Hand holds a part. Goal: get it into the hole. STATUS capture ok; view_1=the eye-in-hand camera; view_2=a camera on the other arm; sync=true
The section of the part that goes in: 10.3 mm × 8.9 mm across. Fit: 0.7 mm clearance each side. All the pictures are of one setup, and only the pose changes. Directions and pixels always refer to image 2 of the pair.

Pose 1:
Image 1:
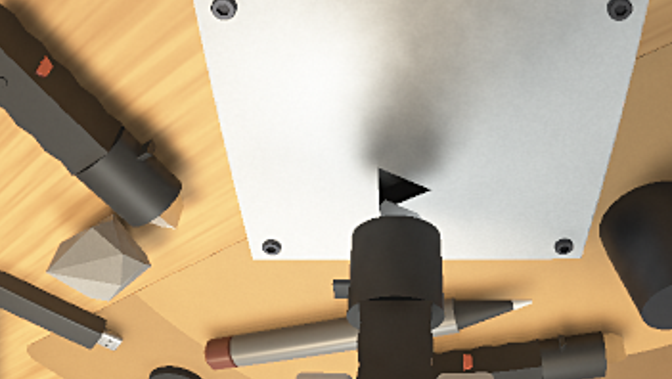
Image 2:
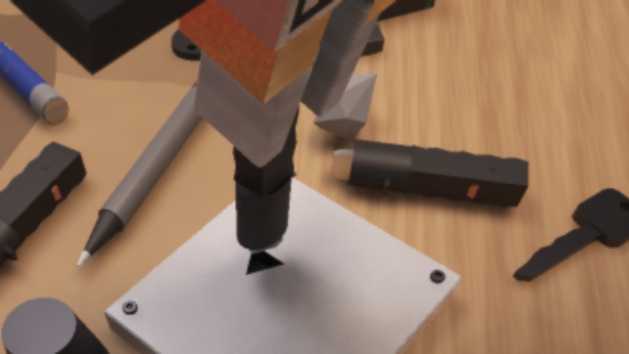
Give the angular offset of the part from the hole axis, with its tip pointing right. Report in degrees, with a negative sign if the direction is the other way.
0

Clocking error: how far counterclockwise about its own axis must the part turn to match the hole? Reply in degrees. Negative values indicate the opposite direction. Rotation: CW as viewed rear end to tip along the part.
0

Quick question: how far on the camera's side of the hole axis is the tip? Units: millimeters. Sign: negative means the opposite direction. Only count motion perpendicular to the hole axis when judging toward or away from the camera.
0.0

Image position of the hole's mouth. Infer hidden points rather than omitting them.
[261, 260]

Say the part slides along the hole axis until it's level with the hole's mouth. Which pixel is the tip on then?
[261, 260]

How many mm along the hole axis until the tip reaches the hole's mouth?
6.6 mm

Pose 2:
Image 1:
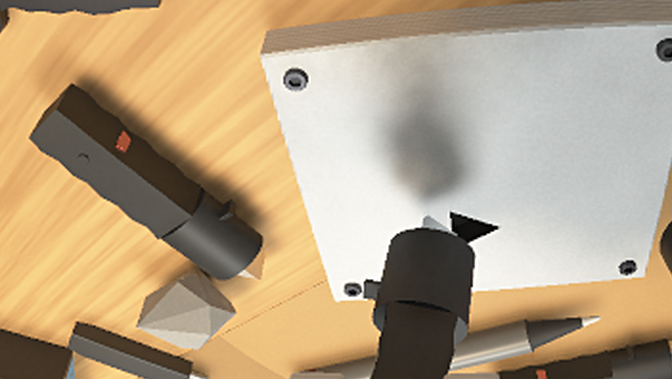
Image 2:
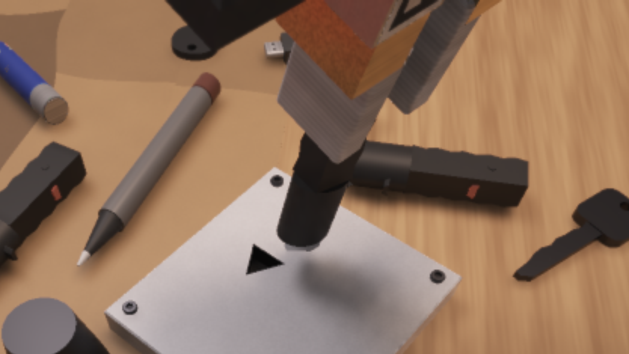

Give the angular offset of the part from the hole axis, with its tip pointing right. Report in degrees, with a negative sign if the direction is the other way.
-10

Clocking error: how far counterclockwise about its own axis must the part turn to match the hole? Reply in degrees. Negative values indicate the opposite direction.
13

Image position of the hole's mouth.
[261, 260]

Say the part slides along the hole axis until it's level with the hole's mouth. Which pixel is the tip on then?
[295, 260]

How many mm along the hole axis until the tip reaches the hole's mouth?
6.5 mm

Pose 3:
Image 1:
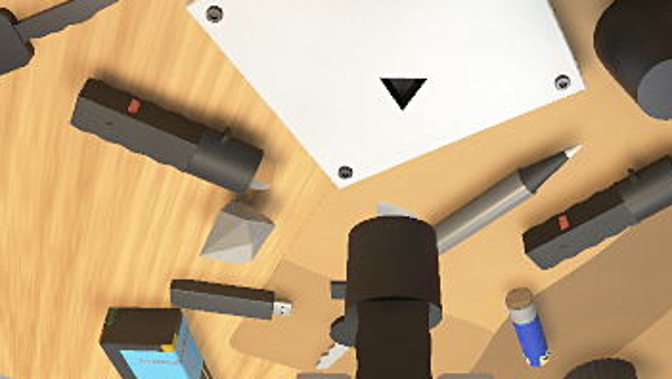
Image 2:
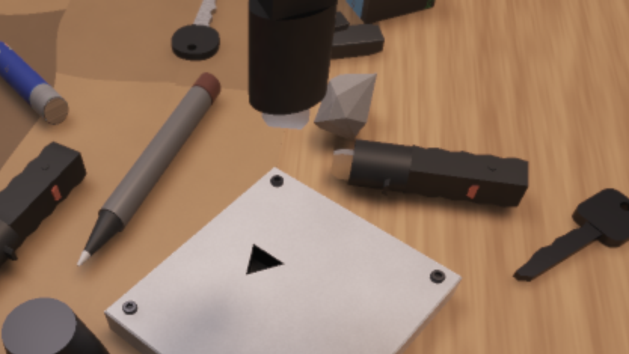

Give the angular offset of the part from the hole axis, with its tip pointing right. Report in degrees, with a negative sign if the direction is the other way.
0

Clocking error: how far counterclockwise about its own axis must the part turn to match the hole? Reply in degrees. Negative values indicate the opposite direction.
29

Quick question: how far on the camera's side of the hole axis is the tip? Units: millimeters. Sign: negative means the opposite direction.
3.9

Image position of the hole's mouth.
[261, 260]

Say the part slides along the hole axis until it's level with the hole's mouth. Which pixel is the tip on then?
[276, 271]

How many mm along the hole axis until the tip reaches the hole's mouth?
50.2 mm
